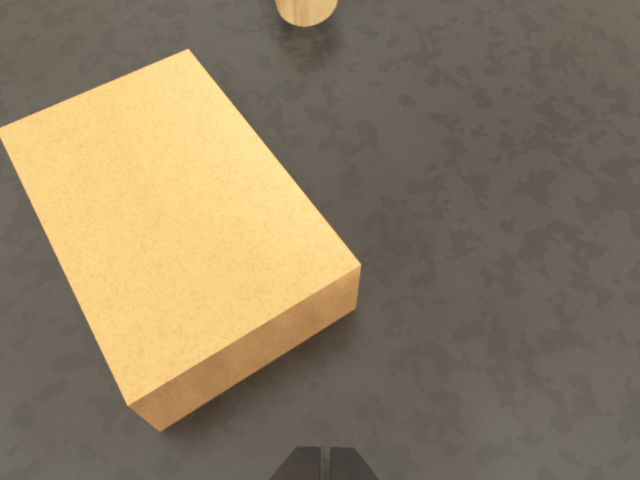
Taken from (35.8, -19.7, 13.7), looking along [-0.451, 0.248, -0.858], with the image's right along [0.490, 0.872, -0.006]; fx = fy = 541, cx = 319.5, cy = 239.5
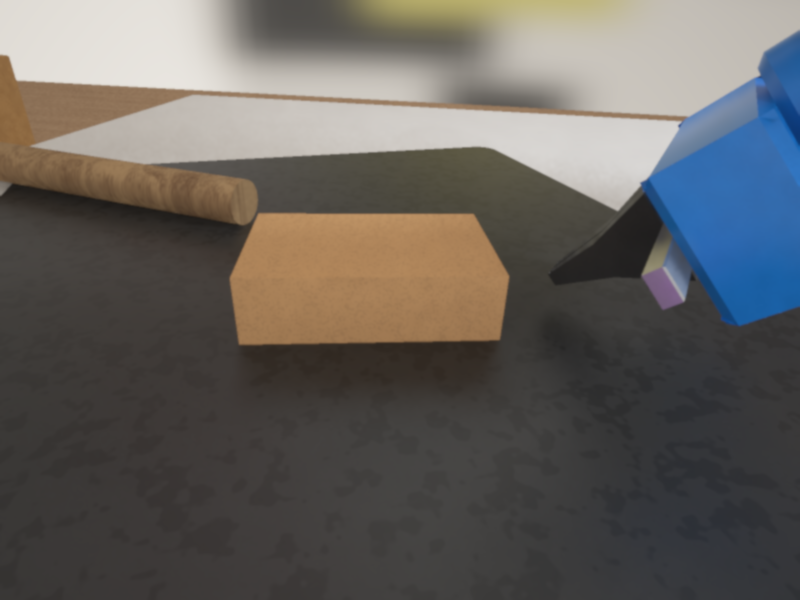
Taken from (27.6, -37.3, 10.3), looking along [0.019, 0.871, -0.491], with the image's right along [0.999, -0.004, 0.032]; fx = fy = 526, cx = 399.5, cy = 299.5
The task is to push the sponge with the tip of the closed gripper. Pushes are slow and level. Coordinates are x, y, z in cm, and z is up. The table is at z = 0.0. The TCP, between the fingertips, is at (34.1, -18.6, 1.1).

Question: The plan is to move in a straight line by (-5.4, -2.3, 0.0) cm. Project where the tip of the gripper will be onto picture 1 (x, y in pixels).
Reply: (143, 306)

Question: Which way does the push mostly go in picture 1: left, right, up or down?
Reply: left

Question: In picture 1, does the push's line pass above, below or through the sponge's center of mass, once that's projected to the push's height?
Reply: Below it

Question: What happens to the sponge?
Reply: It slides, and turns clockwise by about 20° (seen from above).
